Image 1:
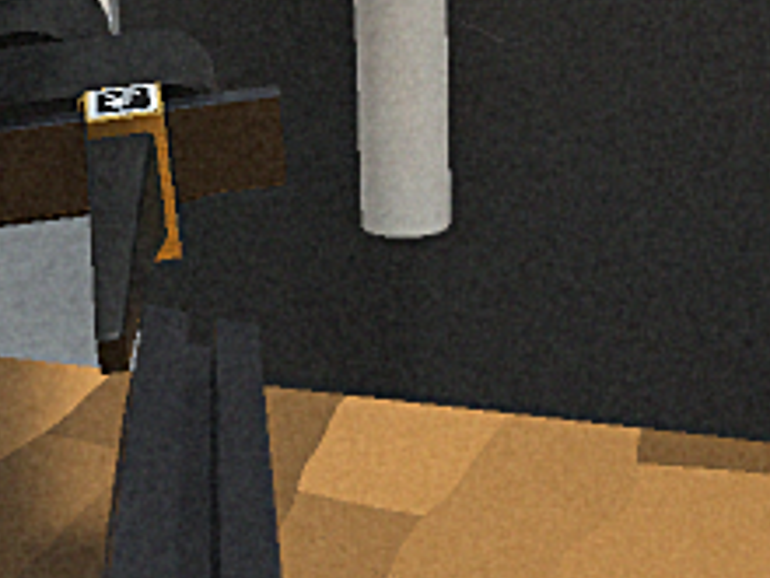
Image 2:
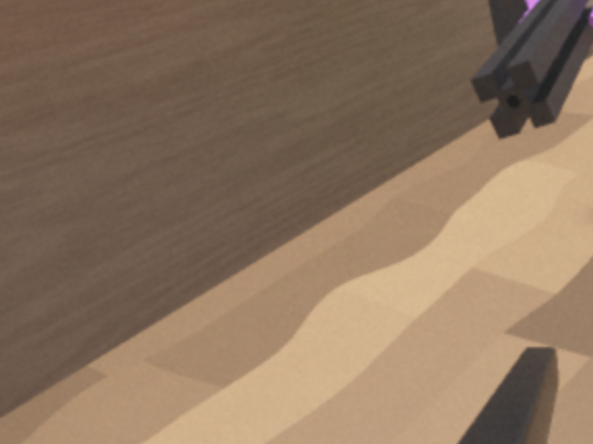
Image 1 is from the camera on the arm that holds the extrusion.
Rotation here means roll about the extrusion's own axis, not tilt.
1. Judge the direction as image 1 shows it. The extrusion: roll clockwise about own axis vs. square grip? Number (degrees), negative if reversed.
12

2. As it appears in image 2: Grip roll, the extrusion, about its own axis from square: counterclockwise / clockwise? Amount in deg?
Counterclockwise, 12 degrees
